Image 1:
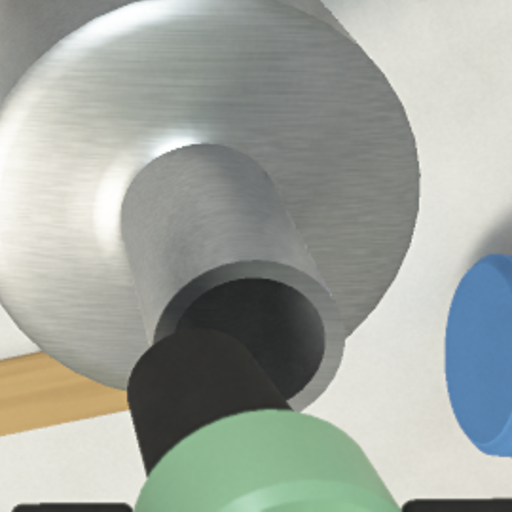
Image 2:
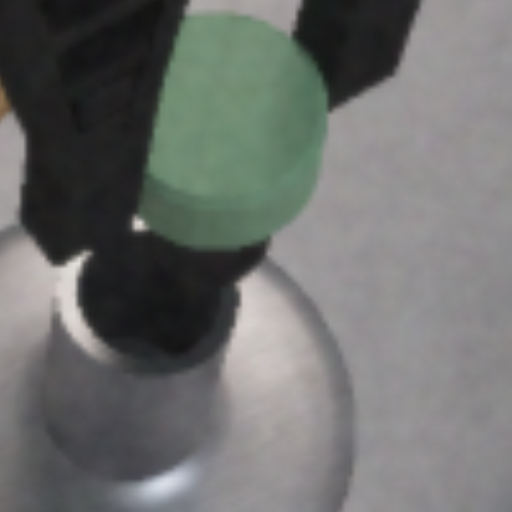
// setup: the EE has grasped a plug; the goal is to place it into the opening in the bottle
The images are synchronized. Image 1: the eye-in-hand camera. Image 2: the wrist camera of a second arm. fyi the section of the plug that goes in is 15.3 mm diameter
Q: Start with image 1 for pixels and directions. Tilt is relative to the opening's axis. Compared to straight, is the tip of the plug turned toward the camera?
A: Yes

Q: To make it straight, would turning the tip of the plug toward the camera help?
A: No

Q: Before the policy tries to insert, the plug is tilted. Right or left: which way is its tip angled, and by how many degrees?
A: Left, 6 degrees

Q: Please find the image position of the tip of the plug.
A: (192, 387)

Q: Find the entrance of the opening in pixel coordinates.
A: (248, 346)

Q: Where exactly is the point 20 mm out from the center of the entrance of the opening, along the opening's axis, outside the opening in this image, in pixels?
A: (293, 464)

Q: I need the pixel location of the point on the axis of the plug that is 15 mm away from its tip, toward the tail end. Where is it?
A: (237, 482)

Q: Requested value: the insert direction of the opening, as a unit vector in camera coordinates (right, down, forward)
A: [0.00, -0.33, 0.94]

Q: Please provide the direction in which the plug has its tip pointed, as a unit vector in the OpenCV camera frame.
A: [-0.11, -0.33, 0.94]

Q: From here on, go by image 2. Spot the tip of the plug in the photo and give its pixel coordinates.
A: (208, 231)

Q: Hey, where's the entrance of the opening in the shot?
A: (148, 292)

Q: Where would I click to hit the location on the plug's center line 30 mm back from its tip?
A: (217, 106)

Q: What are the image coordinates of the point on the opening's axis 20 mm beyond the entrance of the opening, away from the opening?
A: (167, 208)

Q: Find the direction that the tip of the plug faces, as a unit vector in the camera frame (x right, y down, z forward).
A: [0.04, 0.43, 0.90]

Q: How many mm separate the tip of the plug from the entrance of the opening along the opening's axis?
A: 8 mm

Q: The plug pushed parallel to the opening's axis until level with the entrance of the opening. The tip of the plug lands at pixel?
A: (200, 262)

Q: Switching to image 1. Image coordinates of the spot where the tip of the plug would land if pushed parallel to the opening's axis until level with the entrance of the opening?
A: (180, 346)
